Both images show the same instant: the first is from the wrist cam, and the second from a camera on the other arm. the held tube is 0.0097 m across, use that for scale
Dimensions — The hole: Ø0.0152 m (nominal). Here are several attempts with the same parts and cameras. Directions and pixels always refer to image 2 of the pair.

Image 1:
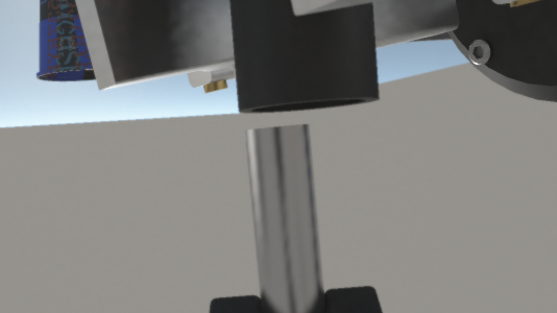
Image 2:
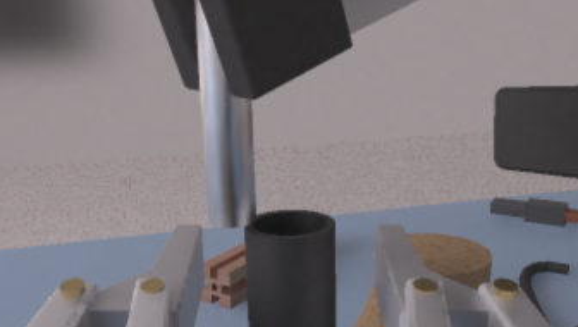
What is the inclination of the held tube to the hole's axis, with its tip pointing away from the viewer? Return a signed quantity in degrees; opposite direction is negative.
1

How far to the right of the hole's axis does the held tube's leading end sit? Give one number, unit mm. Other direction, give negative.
-11
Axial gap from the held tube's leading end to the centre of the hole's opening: 2 mm

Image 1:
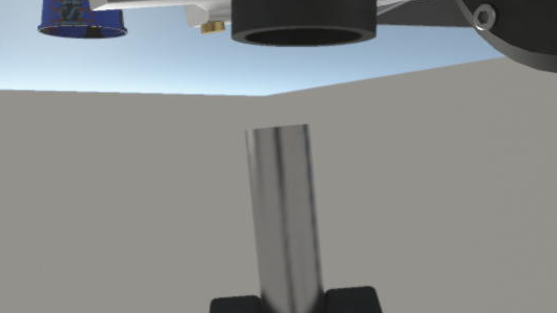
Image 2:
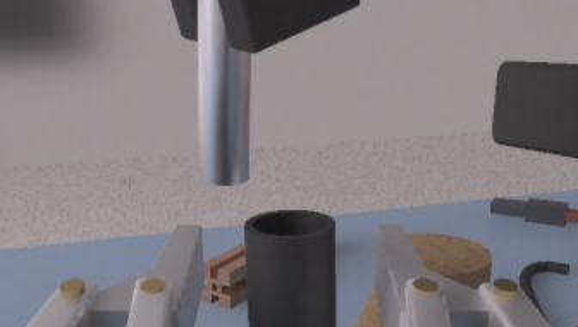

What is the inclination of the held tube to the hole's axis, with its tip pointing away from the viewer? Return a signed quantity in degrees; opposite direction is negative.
5

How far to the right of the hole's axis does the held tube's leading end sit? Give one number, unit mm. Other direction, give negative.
-13
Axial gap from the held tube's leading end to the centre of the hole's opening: 11 mm

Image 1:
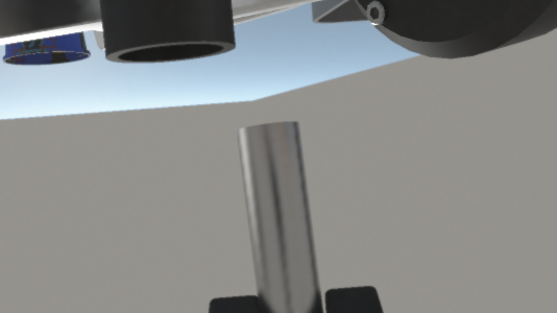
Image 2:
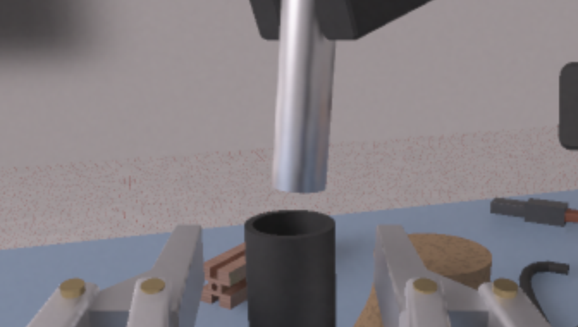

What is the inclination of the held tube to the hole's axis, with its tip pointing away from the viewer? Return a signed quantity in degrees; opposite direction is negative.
-1

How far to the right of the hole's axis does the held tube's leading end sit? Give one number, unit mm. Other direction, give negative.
2
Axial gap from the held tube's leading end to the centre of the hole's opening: 12 mm

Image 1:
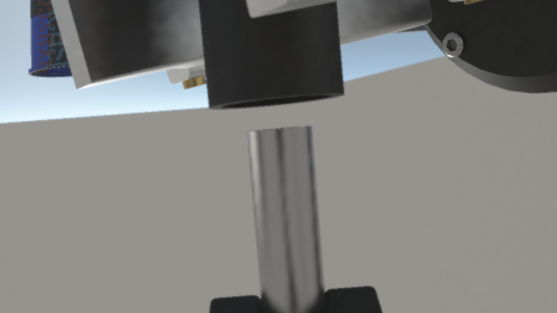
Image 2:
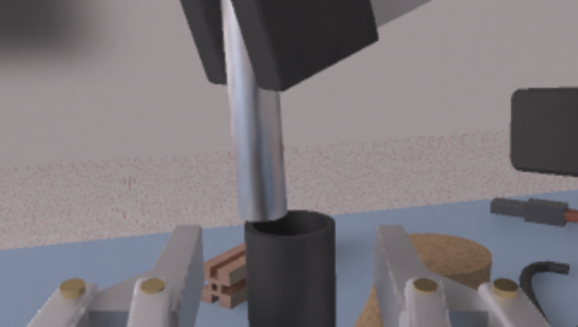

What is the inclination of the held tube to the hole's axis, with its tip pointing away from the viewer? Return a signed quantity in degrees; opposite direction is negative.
1

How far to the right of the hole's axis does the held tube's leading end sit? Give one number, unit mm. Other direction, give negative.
-5
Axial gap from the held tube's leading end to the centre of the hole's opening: 4 mm

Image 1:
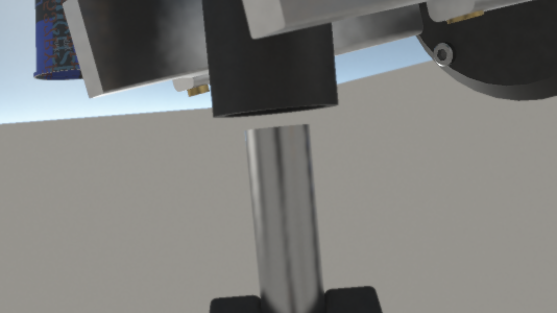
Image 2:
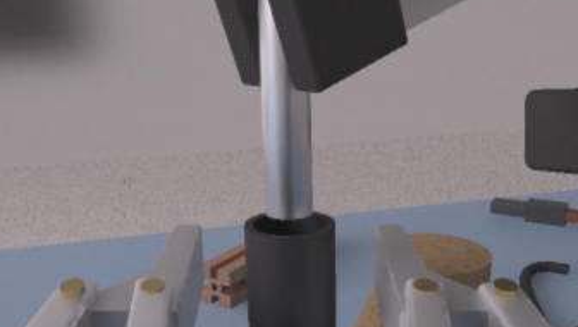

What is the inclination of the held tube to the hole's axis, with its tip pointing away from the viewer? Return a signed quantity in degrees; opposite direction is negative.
0

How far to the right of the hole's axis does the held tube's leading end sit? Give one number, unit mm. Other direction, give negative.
0
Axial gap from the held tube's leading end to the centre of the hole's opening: 2 mm

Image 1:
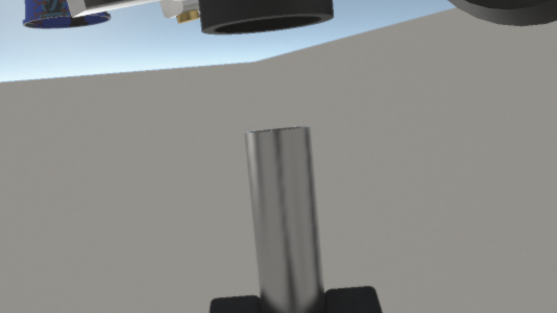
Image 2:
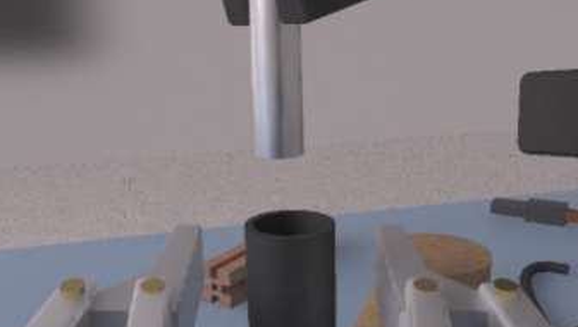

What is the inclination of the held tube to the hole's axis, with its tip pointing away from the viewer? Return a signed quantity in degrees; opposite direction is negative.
0

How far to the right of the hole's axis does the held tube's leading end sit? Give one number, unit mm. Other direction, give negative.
-2
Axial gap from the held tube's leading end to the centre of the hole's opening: 15 mm
